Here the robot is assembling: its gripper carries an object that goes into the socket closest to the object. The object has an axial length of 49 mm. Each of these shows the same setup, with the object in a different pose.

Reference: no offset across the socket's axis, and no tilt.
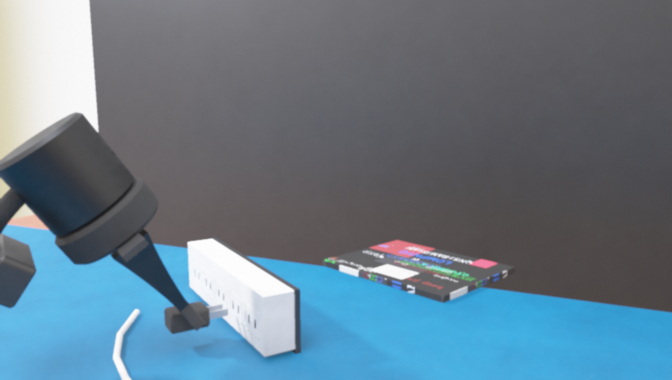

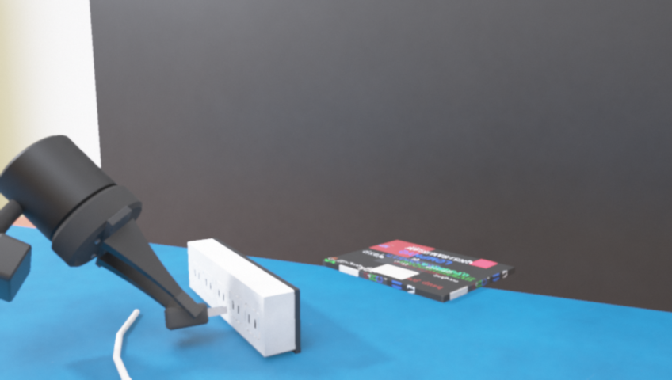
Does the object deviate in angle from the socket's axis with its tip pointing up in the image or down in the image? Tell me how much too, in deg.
down, 2°

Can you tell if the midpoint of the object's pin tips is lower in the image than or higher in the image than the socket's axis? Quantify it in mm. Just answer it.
0.0 mm

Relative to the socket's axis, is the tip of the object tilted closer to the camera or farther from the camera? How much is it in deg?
closer, 5°
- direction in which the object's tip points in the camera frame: [0.90, -0.08, 0.43]

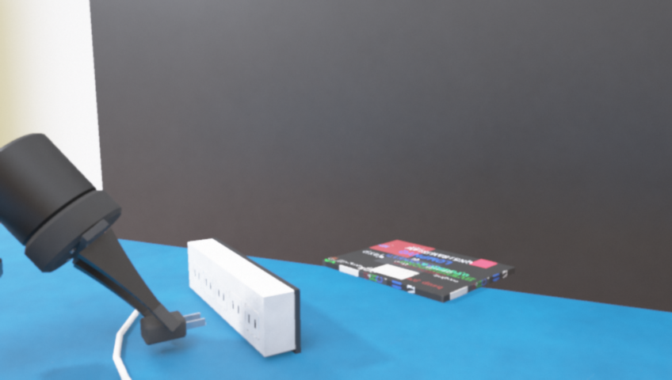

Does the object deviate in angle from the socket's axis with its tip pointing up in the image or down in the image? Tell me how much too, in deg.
0°

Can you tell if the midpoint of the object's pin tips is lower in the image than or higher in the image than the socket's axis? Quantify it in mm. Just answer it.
lower, 4.0 mm

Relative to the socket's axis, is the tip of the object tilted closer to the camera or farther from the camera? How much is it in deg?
0°
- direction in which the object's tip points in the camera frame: [0.85, -0.09, 0.51]

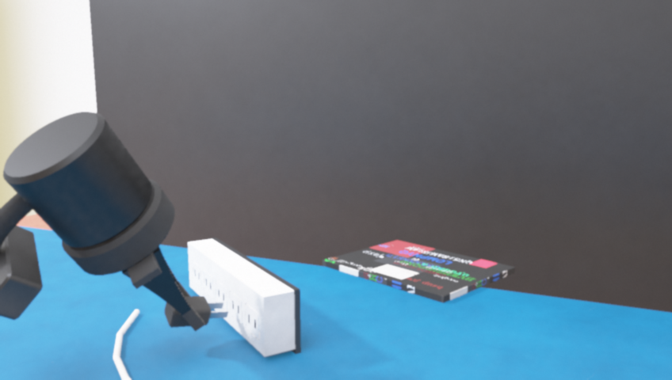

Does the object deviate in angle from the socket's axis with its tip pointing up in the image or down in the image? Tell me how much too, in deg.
down, 8°

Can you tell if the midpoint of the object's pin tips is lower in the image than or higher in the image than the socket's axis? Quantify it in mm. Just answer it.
lower, 0.1 mm

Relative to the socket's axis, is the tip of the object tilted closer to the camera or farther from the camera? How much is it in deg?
farther, 5°
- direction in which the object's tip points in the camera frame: [0.83, 0.07, 0.55]

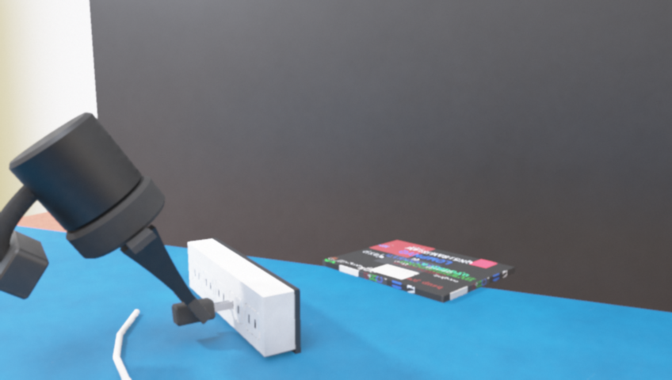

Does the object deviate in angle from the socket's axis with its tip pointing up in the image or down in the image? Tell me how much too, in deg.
0°

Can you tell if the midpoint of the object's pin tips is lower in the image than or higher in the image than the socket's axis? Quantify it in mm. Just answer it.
higher, 3.6 mm

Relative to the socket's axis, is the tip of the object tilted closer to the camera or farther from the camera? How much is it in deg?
closer, 5°
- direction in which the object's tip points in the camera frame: [0.89, -0.11, 0.44]

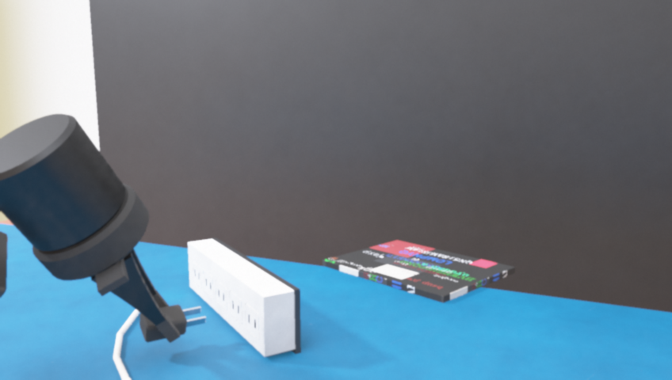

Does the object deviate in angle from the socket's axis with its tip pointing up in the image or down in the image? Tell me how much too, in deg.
0°

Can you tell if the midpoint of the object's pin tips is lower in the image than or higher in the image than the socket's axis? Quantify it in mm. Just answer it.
lower, 0.6 mm

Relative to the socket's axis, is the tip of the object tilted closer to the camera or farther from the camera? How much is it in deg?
farther, 1°
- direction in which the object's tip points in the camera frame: [0.85, -0.09, 0.52]
